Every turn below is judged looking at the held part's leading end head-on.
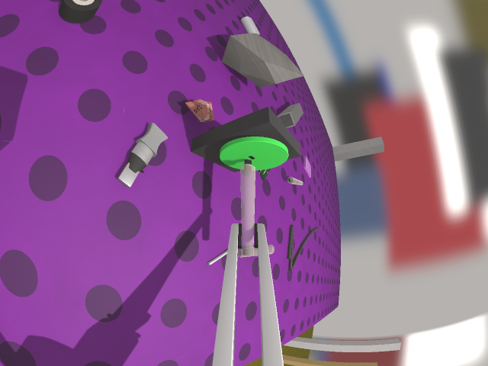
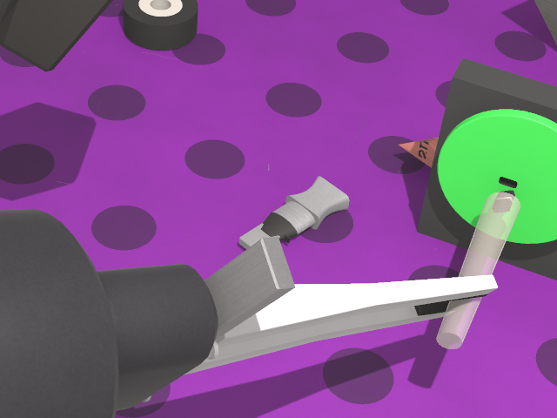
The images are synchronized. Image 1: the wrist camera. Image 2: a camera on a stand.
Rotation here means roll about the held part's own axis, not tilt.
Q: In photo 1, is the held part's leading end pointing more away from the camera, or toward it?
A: away
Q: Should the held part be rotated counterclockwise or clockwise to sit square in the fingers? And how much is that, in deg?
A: 25° clockwise
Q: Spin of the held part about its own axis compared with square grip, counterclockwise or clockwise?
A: counterclockwise
